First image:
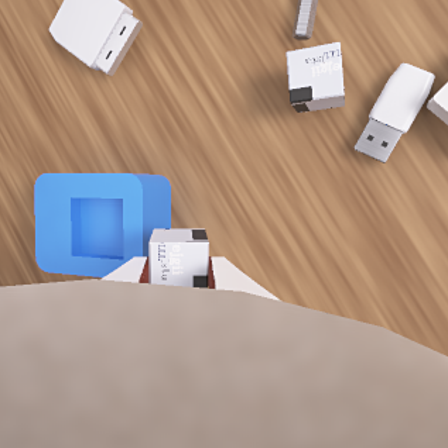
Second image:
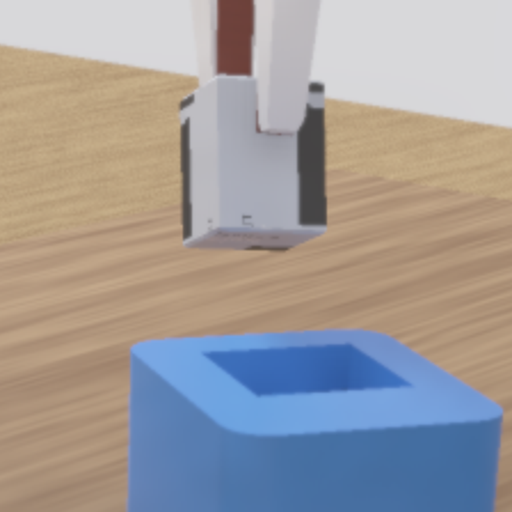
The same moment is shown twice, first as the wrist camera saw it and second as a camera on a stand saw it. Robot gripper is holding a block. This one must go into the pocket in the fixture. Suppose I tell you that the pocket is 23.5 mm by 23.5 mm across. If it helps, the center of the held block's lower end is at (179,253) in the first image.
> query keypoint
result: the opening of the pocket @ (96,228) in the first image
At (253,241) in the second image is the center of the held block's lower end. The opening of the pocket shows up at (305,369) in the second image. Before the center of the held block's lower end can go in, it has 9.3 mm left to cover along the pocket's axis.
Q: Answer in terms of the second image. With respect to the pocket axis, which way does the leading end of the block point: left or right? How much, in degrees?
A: 4 degrees right
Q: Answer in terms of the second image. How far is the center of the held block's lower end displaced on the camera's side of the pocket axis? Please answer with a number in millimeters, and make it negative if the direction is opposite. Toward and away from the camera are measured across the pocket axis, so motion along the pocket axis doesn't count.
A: -38.0
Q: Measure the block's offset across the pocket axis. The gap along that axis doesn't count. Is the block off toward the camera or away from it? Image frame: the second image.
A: away
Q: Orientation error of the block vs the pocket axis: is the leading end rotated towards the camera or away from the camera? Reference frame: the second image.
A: Towards
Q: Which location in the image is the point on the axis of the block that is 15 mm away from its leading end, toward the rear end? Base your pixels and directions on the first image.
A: (179,264)
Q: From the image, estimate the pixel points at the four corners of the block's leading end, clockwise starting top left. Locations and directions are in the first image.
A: (155,230), (203,230), (202,276), (155,276)
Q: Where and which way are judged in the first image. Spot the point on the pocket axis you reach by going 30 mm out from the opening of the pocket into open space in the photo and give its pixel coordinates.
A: (46,236)
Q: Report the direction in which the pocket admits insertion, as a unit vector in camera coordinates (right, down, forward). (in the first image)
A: [0.34, -0.07, 0.94]
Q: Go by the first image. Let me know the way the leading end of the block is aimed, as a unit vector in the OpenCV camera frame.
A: [-0.02, -0.14, 0.99]
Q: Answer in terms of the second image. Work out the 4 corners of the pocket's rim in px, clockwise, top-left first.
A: (200,352), (350,343), (415,386), (257,396)
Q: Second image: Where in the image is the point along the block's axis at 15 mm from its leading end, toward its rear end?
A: (251,141)
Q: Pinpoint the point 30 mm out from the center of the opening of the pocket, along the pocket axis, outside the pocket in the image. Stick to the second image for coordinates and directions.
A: (317,152)
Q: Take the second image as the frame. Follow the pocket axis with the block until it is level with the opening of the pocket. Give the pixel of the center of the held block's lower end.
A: (251,301)
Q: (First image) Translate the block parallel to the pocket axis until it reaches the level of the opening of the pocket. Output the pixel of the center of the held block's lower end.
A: (188,249)
